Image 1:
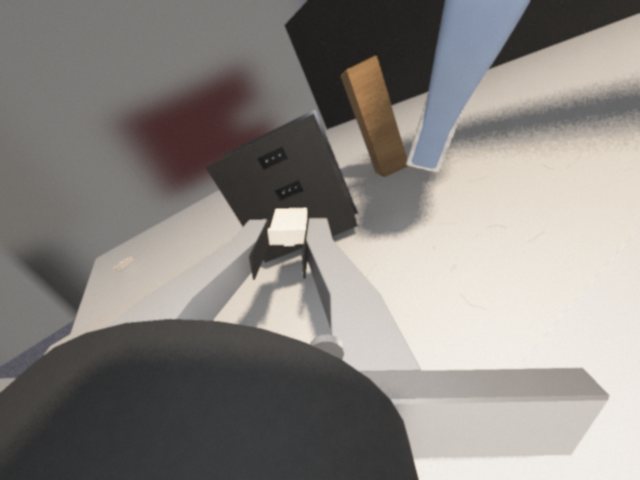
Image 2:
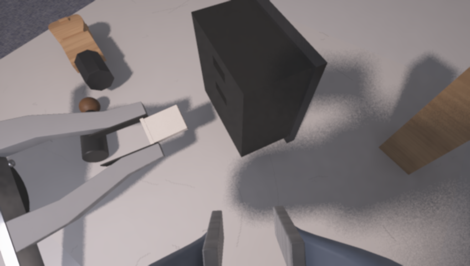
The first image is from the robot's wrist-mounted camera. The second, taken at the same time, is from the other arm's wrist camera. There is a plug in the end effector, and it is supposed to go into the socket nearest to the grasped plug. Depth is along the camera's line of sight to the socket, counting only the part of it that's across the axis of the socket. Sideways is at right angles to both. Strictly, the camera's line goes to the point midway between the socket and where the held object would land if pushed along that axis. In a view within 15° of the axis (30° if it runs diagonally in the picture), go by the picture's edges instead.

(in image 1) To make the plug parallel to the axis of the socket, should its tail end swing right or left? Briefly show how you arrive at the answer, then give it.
Leading end at (291, 214)
20 mm back along its center line: (288, 233)
If it were straight, that would be at (287, 230)
The difference has a component of 2.8 px right
At about 2.23 px/mm, that's 2.8 / 2.23 = 1.3 mm
Its tail end leans asin(1.3 / 20) = 4° that way, so its leading end points left
So: Left

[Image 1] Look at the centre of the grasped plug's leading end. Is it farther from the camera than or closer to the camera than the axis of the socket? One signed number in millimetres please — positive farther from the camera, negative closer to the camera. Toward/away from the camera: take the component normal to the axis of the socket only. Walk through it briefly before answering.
Image 1: leading end at (291, 214), socket at (289, 191)
Image 2: leading end at (182, 117), socket at (220, 93)
Let g be the gap along the axis, d the offset away from image 1's camera, and s the offset to the right in image 1
s ≈ 5.7 mm
In image 1 it looks 10.4 mm out along the axis: 0.3 g + 0.95 d - 0.05 s = 10.4
In image 2 it looks 27.2 mm out along the axis: 0.98 g + 0.22 d + 0.03 s = 27.2
Solving: g = 27.0 mm, d = 2.7 mm
So: 2.7

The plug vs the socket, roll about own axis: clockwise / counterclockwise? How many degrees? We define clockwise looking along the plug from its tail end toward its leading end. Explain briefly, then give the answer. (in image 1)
Across its leading end, its midline runs from (276, 214) to (306, 213)
Matched to the socket, that would run from (278, 220) to (305, 208)
So it's rolled about 22° clockwise
So: Clockwise, 22 deg

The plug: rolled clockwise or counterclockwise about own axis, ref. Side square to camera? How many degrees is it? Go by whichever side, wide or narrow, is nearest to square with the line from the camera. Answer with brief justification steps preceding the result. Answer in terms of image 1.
Across its leading end, its midline runs from (276, 214) to (306, 213)
Square to the camera, that would run from (276, 211) to (306, 216)
So it's rolled about 13° counterclockwise
So: Counterclockwise, 13 deg
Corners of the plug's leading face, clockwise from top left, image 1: (275, 208), (306, 207), (307, 219), (277, 220)
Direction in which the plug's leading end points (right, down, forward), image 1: [-0.04, -0.51, 0.86]
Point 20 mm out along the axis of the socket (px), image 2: (190, 104)
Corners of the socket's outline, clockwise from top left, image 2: (215, 80), (226, 99), (226, 106), (216, 88)
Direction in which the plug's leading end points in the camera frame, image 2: [0.90, -0.42, 0.13]
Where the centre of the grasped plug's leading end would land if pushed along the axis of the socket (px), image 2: (222, 101)
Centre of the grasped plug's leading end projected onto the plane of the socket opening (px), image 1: (296, 198)
